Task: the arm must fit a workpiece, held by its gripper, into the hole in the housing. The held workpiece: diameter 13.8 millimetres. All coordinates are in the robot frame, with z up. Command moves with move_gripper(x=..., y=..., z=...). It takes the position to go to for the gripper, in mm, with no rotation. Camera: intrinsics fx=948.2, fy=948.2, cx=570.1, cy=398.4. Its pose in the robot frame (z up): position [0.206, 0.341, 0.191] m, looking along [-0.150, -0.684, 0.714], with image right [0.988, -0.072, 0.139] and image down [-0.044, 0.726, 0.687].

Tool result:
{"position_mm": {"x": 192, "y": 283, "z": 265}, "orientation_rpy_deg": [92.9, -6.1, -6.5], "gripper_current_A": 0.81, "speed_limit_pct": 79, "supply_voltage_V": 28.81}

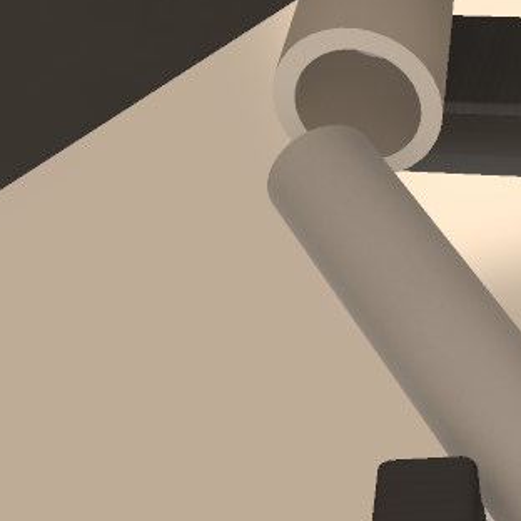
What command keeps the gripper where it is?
move_gripper(x=192, y=283, z=265)
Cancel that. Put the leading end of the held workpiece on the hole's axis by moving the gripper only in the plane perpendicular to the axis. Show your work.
Now at {"x": 192, "y": 283, "z": 265}
Move by {"x": 6, "y": 0, "z": -6}
x: 192 + 6 = 198
y: 283 + 0 = 283
z: 265 - 6 = 259
=> move_gripper(x=198, y=283, z=259)
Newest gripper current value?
0.81 A
